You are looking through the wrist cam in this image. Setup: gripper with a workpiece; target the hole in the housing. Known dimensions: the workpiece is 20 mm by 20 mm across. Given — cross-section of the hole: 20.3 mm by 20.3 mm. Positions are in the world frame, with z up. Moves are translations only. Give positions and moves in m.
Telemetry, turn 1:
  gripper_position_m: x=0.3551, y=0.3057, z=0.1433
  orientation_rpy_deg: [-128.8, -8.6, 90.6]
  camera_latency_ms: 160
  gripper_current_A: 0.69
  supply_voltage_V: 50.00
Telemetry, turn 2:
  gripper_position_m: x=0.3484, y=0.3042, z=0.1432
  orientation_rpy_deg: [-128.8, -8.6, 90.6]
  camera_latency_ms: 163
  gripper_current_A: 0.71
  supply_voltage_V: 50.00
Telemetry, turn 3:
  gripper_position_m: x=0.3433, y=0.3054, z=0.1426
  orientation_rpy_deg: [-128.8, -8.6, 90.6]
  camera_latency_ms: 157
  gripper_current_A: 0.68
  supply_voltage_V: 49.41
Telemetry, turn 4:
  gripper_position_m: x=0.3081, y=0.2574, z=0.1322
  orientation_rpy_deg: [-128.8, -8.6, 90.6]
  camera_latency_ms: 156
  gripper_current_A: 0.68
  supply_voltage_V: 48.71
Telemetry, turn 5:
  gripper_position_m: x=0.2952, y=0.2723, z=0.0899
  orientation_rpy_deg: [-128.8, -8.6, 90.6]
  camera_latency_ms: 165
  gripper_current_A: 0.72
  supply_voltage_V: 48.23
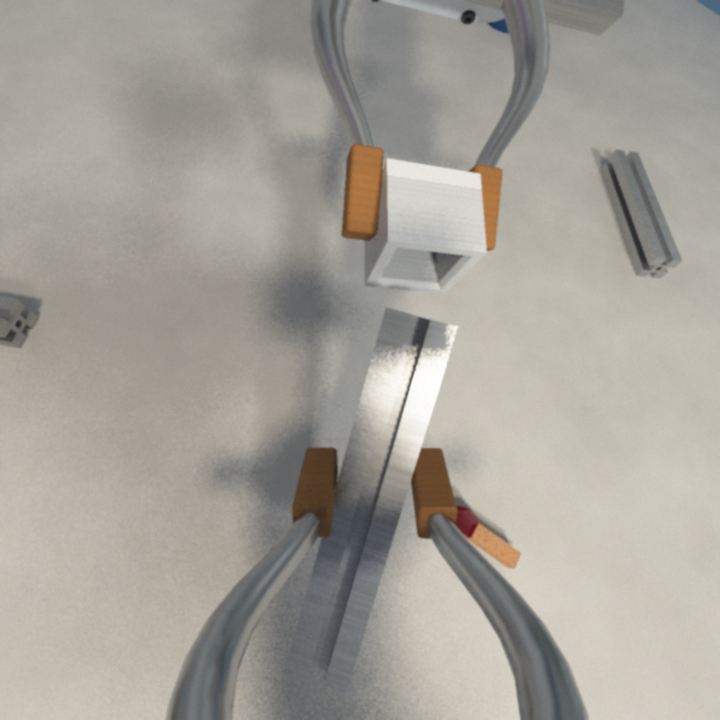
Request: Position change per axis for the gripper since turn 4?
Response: x=-0.0129, y=0.0149, z=-0.0423
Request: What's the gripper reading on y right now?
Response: 0.2723
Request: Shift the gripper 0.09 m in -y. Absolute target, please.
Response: x=0.2952, y=0.1823, z=0.0899
